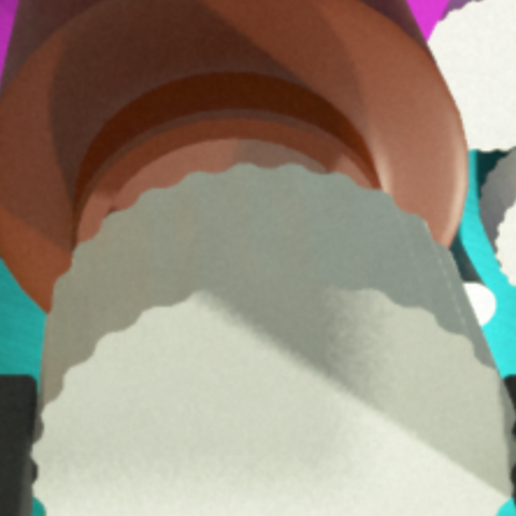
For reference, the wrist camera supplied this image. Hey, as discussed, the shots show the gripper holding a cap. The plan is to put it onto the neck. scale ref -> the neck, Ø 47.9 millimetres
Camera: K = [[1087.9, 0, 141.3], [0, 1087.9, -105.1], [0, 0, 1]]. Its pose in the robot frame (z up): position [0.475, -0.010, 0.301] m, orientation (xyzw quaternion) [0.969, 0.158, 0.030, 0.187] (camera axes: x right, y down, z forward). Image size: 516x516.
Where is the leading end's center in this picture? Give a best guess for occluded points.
[256, 339]
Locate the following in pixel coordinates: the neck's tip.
[231, 250]
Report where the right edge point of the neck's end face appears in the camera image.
[386, 234]
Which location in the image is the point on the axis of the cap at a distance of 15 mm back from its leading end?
[270, 438]
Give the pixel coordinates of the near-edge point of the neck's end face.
[215, 119]
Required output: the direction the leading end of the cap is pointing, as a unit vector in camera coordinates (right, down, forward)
[-0.01, -0.37, 0.93]
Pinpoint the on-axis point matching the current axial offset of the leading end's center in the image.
[245, 368]
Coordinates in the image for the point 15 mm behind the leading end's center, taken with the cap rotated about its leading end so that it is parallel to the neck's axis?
[269, 438]
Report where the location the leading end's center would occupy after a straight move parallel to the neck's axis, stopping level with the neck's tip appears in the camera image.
[241, 223]
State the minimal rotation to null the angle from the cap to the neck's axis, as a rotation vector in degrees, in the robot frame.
[0, 0, 0]
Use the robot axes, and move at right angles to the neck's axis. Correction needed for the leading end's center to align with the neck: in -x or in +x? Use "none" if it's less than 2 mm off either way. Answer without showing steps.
none
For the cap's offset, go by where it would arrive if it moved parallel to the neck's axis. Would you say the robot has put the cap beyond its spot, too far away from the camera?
No
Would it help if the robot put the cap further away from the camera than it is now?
Yes
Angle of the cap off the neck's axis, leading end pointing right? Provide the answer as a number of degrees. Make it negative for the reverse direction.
0
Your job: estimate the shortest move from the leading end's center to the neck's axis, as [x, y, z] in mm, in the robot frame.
[0.3, -5.0, 0.0]
